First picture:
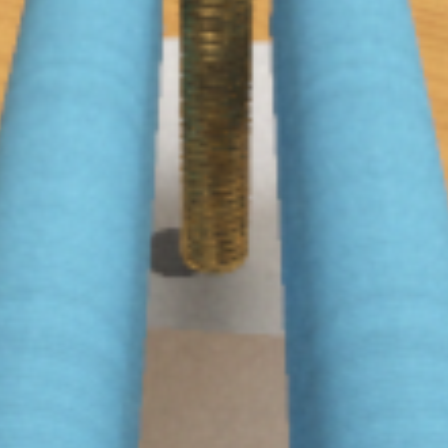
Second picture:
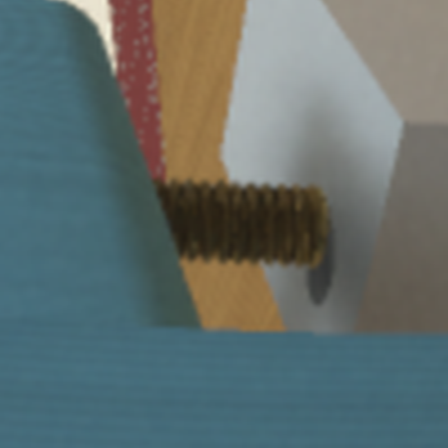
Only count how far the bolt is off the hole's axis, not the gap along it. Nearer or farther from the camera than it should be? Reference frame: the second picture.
nearer
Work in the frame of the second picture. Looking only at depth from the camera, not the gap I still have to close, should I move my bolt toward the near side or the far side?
Toward the far side.
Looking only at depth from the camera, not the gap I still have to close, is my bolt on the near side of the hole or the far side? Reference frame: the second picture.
It's on the near side.
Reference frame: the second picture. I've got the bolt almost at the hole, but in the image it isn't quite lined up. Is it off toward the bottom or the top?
top
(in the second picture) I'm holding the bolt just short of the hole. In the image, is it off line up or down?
up
